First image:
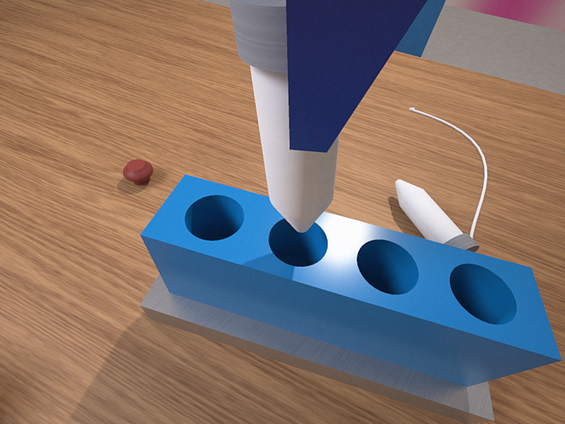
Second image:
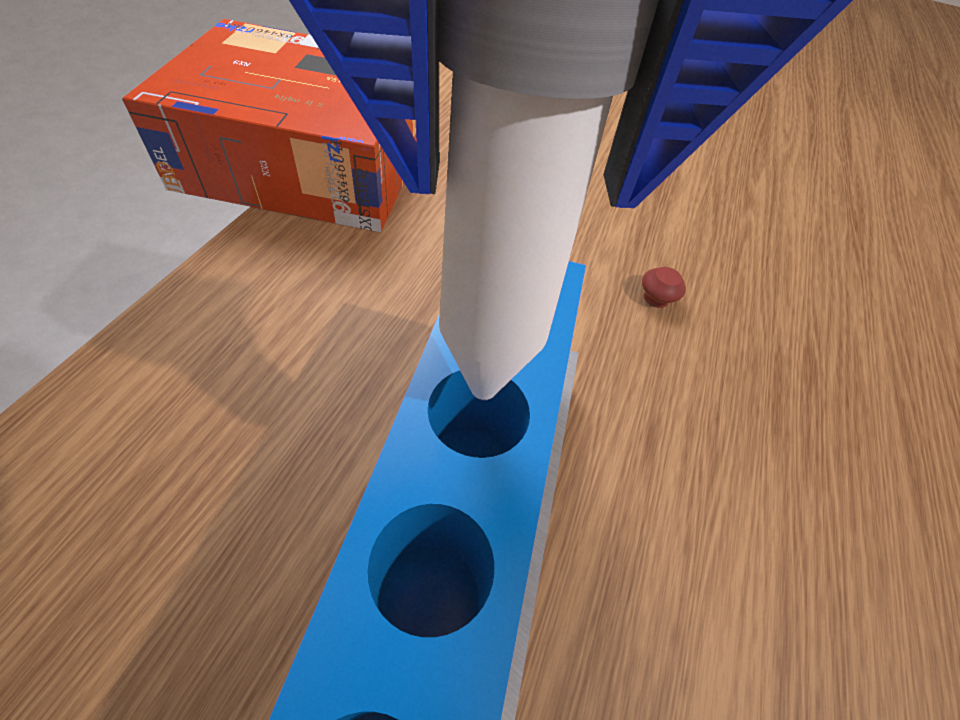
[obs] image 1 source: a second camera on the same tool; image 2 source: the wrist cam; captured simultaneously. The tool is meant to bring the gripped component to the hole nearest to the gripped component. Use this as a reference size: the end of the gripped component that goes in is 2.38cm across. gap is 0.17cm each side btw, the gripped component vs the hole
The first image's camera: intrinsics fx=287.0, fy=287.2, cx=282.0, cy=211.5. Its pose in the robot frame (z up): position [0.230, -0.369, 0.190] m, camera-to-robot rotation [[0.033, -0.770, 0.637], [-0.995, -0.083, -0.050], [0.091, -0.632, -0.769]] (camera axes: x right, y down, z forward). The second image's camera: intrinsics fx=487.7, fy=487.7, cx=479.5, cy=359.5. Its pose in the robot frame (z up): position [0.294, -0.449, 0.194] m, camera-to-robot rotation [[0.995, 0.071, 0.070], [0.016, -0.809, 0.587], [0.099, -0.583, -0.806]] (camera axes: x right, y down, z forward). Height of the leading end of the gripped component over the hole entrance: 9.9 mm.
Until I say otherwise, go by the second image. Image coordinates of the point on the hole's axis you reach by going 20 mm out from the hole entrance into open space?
[487, 366]

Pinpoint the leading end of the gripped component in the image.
[483, 390]

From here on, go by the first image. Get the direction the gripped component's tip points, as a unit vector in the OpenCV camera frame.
[0.06, 0.64, 0.77]

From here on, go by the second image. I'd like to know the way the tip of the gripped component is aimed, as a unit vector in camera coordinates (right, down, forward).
[-0.10, 0.70, 0.71]

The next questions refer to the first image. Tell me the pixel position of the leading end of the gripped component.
[301, 226]

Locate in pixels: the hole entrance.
[298, 240]

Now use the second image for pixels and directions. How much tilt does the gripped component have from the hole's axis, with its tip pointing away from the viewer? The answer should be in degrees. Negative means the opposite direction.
-8.8

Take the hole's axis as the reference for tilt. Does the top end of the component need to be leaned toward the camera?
Yes

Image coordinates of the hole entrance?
[479, 410]

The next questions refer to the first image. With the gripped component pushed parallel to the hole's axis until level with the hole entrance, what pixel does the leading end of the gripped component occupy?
[298, 239]

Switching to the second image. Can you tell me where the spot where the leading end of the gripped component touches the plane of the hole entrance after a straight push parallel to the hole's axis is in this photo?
[479, 410]

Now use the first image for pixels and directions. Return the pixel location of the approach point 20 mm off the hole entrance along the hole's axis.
[305, 212]

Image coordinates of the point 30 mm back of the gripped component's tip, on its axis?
[300, 174]

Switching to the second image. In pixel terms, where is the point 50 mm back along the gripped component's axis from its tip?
[513, 202]

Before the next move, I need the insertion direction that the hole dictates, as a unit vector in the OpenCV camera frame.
[-0.10, 0.58, 0.81]

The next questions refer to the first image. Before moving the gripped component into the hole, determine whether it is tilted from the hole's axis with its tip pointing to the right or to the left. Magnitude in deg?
right, 8.7°

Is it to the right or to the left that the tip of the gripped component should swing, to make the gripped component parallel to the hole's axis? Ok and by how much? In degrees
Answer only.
left, 8.7°
